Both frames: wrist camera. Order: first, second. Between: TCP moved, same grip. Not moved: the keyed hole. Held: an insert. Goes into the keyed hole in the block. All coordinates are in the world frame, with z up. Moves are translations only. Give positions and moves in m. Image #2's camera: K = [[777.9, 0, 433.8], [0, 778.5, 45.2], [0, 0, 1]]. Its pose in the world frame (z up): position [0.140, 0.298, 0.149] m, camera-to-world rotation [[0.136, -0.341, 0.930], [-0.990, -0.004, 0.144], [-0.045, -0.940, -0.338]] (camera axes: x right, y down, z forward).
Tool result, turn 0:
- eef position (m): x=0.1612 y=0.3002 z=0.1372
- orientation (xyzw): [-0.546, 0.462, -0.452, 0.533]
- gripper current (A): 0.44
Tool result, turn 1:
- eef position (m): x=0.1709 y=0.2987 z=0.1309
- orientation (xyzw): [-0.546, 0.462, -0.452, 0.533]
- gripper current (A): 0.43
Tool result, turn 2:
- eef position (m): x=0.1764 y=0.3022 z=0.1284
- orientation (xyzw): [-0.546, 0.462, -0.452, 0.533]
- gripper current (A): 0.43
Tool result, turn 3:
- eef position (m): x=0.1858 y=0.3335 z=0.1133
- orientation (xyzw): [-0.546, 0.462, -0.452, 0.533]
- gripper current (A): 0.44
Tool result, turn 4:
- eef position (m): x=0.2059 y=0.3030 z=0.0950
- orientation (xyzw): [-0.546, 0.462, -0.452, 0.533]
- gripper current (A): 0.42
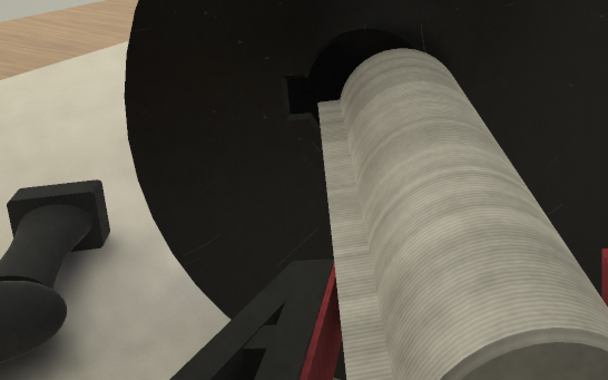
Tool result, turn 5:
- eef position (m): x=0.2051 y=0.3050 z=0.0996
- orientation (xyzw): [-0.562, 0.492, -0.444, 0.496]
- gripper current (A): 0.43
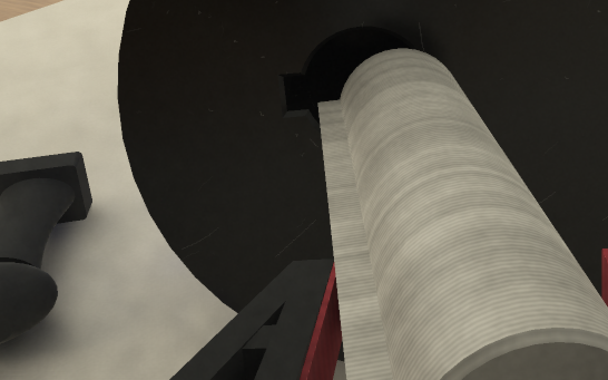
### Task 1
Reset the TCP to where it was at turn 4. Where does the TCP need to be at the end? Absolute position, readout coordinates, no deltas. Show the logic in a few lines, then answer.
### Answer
Now at x=0.2051 y=0.3050 z=0.0996
Move by x=0.0008 y=-0.0020 z=-0.0046
x: 0.2051 + 0.0008 = 0.2059
y: 0.3050 - 0.0020 = 0.3030
z: 0.0996 - 0.0046 = 0.0950
=> x=0.2059 y=0.3030 z=0.0950
